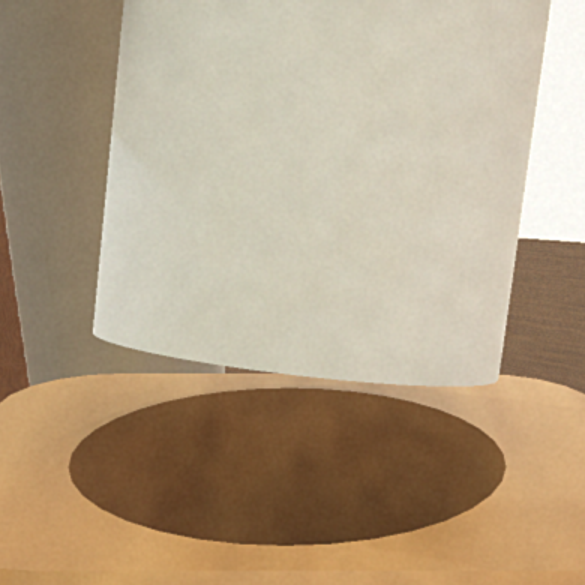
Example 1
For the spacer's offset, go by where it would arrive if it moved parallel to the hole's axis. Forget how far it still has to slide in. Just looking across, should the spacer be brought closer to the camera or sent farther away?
closer
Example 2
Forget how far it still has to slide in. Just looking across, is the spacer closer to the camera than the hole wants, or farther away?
farther away
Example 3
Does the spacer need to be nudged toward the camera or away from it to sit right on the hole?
Toward it
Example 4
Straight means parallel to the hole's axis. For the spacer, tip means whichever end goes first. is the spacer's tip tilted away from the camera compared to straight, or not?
no
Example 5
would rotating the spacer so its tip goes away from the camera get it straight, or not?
yes
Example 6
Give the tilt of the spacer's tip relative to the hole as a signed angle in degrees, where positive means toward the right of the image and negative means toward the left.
-7°
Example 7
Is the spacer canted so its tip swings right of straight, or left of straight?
Left
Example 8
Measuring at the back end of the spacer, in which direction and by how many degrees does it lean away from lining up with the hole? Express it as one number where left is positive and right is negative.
-7°
